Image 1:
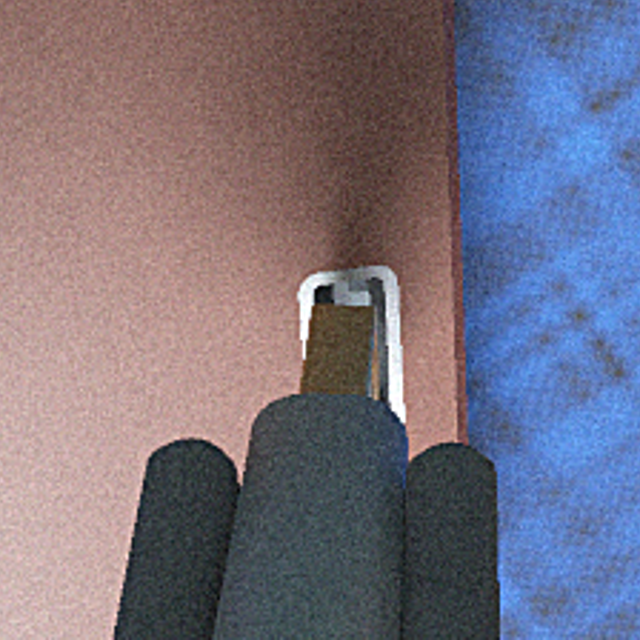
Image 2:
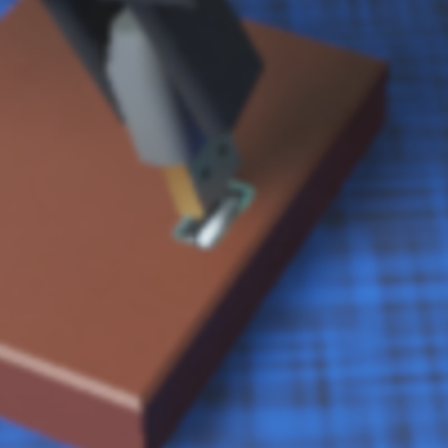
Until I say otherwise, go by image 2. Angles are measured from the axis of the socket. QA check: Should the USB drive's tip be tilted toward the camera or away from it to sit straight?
The tip should be tilted 2° away from the camera.

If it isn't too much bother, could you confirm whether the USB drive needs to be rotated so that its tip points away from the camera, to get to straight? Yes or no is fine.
Yes

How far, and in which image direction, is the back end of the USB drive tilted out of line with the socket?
14° to the left

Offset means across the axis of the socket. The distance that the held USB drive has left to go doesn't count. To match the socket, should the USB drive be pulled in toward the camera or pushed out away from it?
Pulled in

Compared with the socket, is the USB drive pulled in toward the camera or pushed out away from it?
Pushed out
